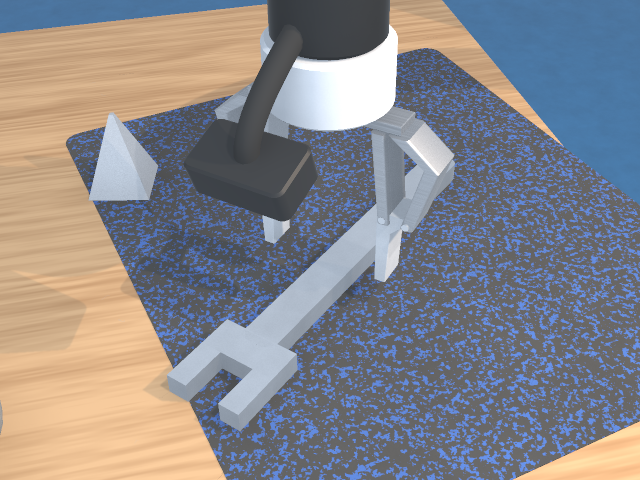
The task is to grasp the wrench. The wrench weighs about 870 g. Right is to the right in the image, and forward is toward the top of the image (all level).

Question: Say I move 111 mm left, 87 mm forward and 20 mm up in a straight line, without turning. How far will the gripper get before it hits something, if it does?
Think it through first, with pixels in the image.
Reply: Path of the gripper's tip: (330, 251) to (173, 154)
Height above the table: 27 mm to 47 mm
Nothing is in the way.
Answer: All the way
